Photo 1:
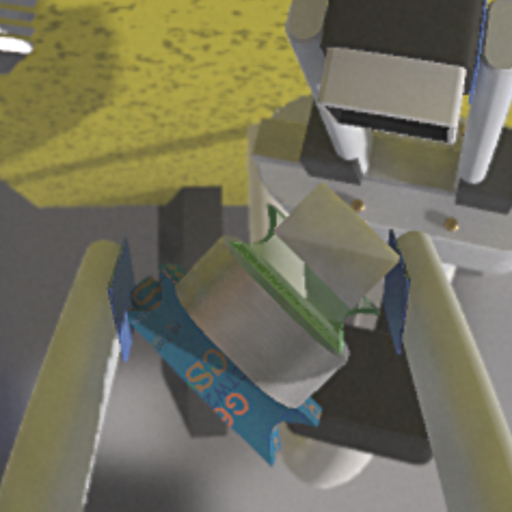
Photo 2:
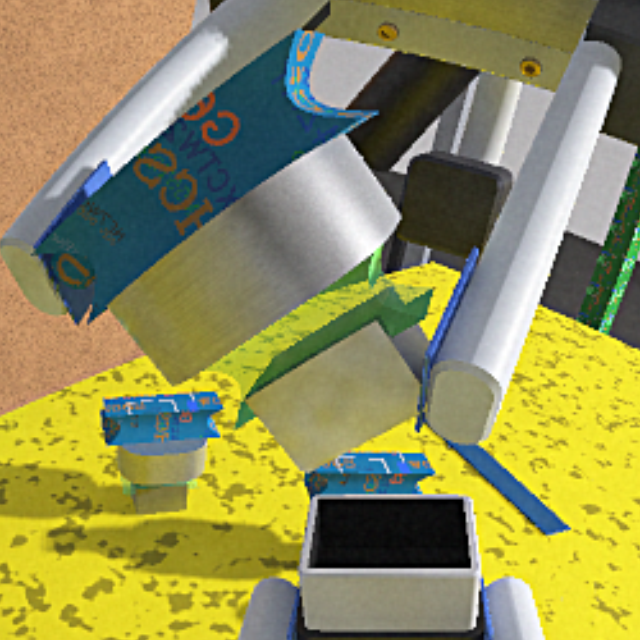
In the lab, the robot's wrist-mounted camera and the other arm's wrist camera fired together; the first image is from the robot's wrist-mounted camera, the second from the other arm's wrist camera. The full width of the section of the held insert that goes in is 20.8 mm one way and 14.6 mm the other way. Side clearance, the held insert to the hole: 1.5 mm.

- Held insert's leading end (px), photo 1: (362, 220)
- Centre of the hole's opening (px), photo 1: (389, 124)
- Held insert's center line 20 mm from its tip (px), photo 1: (291, 292)
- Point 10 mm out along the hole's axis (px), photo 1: (380, 173)
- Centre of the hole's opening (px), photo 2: (390, 531)
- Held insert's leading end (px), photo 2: (375, 417)
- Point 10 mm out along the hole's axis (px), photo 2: (389, 476)
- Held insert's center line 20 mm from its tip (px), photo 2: (290, 300)
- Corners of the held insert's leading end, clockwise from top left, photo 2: (328, 425), (440, 364), (432, 408), (308, 473)
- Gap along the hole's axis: 20 mm
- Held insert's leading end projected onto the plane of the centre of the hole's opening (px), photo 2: (378, 530)
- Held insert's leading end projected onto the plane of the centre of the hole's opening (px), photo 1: (380, 123)
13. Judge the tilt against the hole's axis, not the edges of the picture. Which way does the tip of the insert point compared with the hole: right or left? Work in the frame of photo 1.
Right
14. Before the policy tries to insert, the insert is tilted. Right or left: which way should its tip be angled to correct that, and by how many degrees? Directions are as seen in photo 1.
Left, 33 degrees
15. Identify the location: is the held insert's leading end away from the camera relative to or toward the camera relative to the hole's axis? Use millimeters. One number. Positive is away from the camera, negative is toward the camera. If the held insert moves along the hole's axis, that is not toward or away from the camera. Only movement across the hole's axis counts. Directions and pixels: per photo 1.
0
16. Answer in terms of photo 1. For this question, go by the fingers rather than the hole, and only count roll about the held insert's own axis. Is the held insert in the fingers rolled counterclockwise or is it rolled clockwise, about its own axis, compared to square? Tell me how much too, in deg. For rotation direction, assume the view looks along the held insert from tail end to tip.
13° counterclockwise
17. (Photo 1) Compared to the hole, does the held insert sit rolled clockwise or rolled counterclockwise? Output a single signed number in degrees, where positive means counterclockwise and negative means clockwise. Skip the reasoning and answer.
-6
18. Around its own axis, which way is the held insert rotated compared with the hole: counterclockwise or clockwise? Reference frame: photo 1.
Clockwise
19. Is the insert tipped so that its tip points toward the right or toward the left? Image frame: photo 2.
Its tip points toward the right.
